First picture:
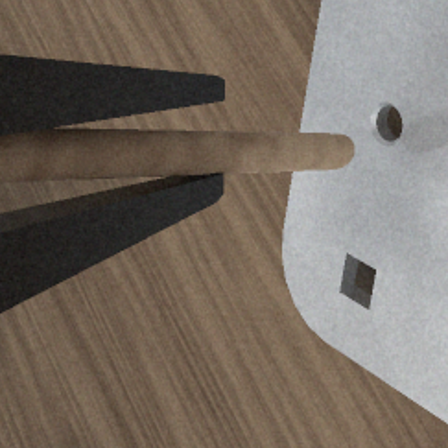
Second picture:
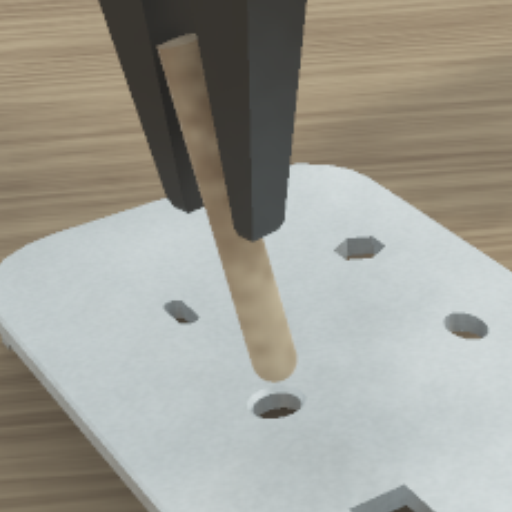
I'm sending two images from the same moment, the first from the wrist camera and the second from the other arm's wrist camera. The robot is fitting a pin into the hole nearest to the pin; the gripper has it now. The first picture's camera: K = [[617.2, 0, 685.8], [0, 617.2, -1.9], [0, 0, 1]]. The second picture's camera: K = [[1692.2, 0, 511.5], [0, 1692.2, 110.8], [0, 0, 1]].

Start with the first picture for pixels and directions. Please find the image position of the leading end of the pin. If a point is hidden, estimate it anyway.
[350, 151]
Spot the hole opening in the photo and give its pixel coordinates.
[386, 124]
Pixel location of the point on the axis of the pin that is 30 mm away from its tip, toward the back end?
[58, 154]
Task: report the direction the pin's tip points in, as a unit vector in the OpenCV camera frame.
[0.40, 0.21, 0.89]
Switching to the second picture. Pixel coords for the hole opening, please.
[276, 401]
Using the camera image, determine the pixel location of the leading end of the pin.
[280, 379]
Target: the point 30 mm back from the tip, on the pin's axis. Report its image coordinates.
[199, 103]
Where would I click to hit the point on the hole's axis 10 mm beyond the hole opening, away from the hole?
[265, 319]
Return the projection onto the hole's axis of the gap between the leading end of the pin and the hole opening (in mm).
4.6 mm
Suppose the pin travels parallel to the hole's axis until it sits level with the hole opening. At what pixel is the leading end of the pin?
[285, 417]
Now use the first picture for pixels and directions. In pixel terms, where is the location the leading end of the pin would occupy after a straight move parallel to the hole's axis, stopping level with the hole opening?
[379, 143]
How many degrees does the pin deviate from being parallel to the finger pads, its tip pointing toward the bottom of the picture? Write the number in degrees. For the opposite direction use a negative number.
12
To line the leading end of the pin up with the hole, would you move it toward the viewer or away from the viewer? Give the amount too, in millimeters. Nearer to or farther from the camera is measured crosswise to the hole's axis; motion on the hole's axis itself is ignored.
Toward, 2.0 mm
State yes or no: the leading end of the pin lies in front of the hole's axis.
No
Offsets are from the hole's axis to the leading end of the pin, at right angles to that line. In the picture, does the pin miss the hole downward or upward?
It misses downward in the picture.
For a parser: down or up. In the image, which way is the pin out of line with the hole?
down
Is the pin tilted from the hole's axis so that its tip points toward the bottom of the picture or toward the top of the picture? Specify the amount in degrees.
Down, 12 degrees
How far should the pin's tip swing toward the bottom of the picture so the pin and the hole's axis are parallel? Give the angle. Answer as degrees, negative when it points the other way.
-12
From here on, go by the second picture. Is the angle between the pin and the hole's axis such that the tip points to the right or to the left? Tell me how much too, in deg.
Right, 8 degrees
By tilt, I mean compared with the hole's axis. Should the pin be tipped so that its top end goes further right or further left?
right
